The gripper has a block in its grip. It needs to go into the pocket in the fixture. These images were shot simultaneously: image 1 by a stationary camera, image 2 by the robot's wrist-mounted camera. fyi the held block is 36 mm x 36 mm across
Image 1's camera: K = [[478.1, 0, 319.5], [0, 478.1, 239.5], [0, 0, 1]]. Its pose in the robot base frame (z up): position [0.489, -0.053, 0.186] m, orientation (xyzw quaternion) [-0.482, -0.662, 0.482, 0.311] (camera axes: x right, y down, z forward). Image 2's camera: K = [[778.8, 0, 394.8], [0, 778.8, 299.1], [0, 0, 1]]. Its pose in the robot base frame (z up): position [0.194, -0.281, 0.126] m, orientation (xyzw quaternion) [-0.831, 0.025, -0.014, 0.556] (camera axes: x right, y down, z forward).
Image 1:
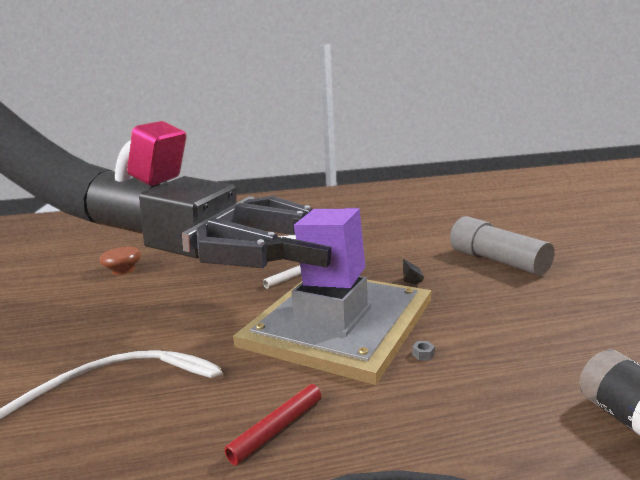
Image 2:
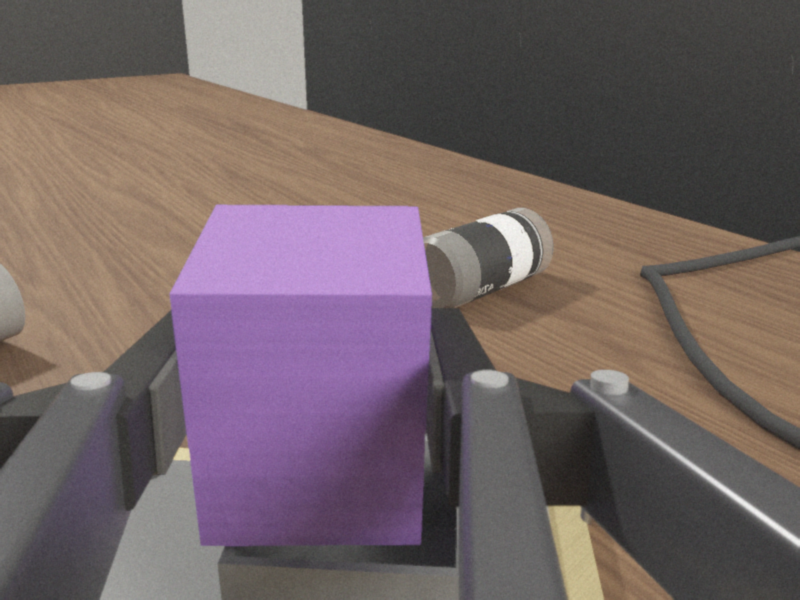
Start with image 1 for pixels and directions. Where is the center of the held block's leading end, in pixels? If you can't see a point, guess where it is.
(335, 276)
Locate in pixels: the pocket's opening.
(329, 283)
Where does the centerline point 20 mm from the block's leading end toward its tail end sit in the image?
(331, 250)
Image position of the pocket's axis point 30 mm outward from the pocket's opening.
(327, 245)
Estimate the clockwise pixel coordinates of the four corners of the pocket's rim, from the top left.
(295, 290), (319, 270), (363, 277), (342, 299)
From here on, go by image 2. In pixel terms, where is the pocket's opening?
(357, 493)
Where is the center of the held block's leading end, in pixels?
(317, 474)
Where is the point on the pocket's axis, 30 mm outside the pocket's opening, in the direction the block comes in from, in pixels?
(353, 346)
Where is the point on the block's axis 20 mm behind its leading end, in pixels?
(314, 382)
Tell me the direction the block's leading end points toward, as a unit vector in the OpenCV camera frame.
[-0.02, 0.89, 0.45]
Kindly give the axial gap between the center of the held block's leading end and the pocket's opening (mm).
3
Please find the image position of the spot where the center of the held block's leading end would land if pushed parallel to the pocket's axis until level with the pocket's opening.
(318, 489)
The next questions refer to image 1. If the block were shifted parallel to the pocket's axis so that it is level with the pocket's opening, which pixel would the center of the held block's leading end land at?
(335, 280)
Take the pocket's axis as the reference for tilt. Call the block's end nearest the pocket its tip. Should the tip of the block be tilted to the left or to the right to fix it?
The tip should be tilted to the left.
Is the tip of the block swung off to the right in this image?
Yes.
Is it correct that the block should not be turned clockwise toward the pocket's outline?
No
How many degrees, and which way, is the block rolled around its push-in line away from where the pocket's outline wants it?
6° counterclockwise.
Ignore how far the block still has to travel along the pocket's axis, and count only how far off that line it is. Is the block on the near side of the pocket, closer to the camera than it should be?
No
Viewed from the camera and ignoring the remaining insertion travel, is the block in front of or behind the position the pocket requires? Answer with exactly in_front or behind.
behind
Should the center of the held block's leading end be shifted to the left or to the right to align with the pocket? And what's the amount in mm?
4 mm left
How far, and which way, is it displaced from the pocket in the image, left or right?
4 mm right
